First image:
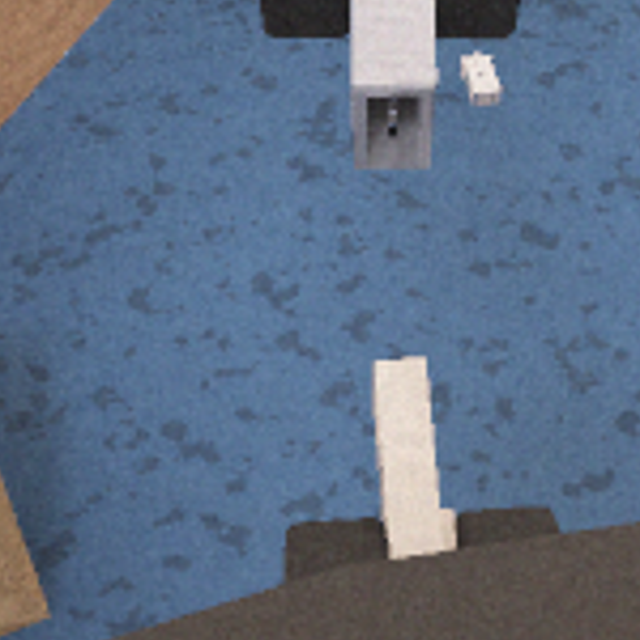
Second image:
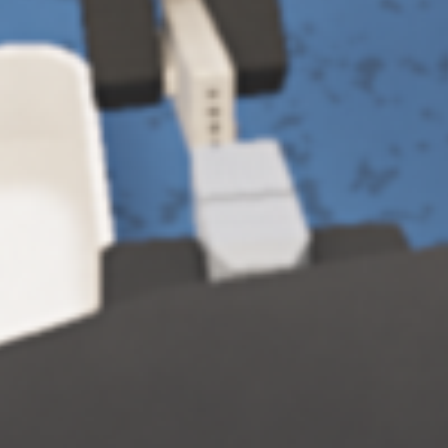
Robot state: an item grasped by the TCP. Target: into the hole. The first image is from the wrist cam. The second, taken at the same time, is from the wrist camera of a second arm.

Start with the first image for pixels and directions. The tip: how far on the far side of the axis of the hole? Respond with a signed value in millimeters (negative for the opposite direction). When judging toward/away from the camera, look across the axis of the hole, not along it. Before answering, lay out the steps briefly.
The first image: tip at (398, 384), hole at (393, 131)
The second image: tip at (214, 120), hole at (236, 214)
Let g be the gap along the axis, d the offset away from the first image's camera, and s the offset to the right in the first image
s ≈ 0.0 mm
In the first image it looks 22.2 mm out along the axis: 0.84 g + 0.54 d = 22.2
In the second image it looks 10.6 mm out along the axis: 0.39 g - 0.9 d + 0.18 s = 10.6
Solving: g = 26.6 mm, d = -0.3 mm
=> -0.3
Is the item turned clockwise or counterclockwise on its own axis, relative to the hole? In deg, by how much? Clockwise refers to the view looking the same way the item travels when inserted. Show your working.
Across its tip, its midline runs from (373, 386) to (423, 383)
Matched to the hole, that would run from (373, 386) to (423, 383)
So it's rolled about 0°
=> 0 degrees
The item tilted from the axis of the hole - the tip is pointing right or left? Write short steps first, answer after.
Tip at (398, 384)
10 mm back along its center line: (407, 486)
If it were straight, that would be at (400, 488)
The difference has a component of 6.9 px right
At about 11.24 px/mm, that's 6.9 / 11.24 = 0.6 mm
Its back end leans asin(0.6 / 10) = 3° that way, so its tip points left
=> left
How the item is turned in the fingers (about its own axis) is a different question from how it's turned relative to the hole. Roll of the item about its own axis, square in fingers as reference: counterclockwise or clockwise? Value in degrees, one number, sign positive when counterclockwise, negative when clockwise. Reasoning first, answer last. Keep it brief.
Across its tip, its midline runs from (373, 386) to (423, 383)
Square in the fingers, that would run from (373, 386) to (423, 383)
So it's rolled about 0°
=> 0
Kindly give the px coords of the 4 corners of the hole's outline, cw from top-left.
(367, 96), (421, 95), (417, 163), (367, 164)
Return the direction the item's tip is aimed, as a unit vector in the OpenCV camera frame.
[-0.07, -0.95, 0.31]
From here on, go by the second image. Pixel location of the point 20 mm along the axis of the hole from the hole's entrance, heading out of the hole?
(219, 142)
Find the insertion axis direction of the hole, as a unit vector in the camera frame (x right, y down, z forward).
[0.06, 0.44, -0.89]
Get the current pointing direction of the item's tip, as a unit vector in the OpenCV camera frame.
[0.12, 0.47, -0.87]
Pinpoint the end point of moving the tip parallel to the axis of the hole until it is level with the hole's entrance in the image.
(236, 212)
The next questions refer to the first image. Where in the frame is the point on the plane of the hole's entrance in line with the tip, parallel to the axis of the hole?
(393, 130)
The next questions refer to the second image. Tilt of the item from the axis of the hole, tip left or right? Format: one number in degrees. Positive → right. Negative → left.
3
